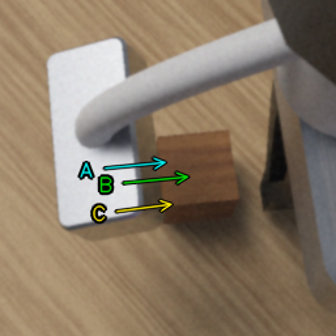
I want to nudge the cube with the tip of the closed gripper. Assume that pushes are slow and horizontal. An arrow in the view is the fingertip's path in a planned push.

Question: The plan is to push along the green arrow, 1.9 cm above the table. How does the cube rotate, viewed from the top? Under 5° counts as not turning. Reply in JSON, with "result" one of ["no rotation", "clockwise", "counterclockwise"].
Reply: {"result": "no rotation"}
